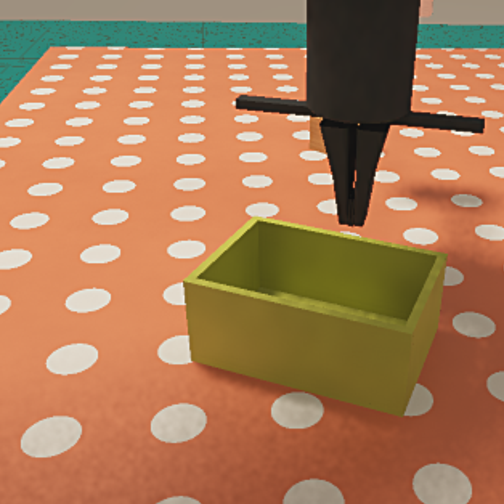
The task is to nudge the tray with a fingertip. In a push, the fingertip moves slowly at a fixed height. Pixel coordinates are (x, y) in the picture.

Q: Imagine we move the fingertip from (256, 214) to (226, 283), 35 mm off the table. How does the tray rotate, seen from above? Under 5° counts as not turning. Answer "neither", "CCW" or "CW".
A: CCW
